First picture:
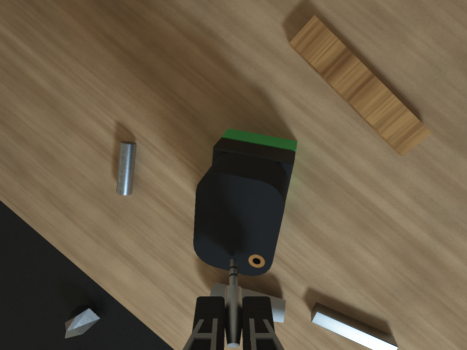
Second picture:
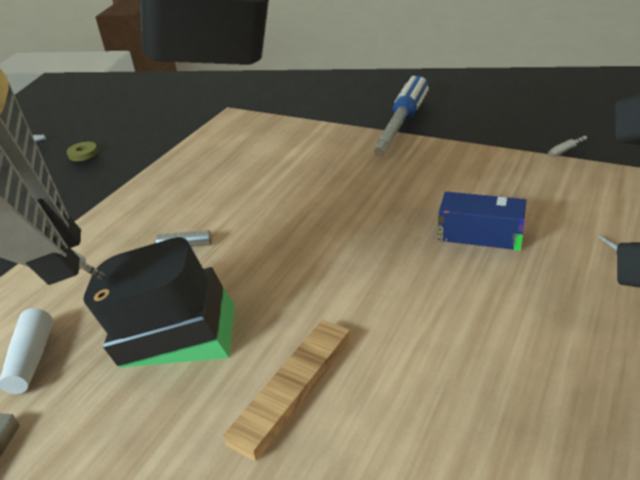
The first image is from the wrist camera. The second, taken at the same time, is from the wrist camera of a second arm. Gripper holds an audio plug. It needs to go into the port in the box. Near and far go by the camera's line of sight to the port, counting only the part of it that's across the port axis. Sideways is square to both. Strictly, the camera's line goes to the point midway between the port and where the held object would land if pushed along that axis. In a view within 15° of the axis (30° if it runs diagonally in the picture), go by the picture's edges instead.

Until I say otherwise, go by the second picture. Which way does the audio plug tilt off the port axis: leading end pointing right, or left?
right

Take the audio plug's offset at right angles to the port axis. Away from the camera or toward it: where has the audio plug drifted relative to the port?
Away from it

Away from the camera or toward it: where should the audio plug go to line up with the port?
Toward it

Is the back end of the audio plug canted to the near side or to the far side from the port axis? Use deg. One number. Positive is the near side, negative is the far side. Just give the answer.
5
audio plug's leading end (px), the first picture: [233, 259]
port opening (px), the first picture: [256, 261]
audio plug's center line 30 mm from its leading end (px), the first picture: [233, 329]
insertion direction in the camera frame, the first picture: [0.24, -0.43, 0.87]
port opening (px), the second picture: [101, 295]
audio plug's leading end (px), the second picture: [103, 277]
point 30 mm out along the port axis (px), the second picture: [66, 246]
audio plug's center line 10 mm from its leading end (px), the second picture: [87, 267]
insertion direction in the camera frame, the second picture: [0.31, 0.76, 0.57]
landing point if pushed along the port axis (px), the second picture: [105, 281]
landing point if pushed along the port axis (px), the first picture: [234, 256]

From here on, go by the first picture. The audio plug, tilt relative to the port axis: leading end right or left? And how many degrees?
left, 16 deg

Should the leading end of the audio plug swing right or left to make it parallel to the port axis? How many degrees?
right, 16 deg

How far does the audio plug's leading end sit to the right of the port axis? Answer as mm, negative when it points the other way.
-10.3

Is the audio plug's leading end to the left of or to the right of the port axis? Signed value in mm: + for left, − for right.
10.3
